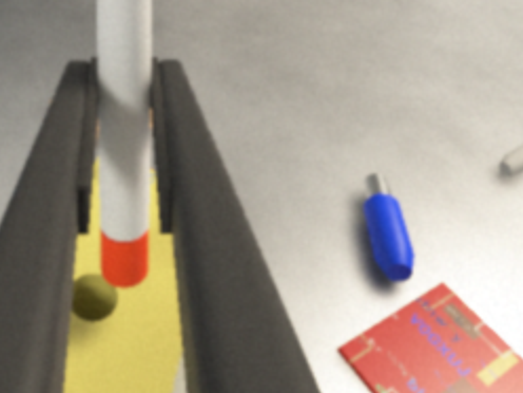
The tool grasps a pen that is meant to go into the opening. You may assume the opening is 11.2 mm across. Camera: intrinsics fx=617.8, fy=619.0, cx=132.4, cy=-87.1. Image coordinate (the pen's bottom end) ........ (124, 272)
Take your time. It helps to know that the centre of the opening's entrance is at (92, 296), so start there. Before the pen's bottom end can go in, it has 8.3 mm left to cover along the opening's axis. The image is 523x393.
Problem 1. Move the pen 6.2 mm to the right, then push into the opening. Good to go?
No. That move goes the wrong way. Tilt the pen's rear end 6.4° to the right and 6.9° nearer to the camera, pivoting on its lower end. Shift the pen 6.2 mm to the left. Then slide it straight in.
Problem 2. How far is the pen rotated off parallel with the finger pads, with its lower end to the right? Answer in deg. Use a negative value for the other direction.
0.0
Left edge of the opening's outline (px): (67, 292)
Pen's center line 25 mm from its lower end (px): (124, 171)
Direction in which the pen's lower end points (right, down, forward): [0.00, 0.97, 0.25]
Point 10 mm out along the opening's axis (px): (96, 264)
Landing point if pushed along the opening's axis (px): (121, 298)
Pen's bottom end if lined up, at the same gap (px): (95, 269)
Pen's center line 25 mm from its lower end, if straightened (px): (136, 183)
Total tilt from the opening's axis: 9.4°
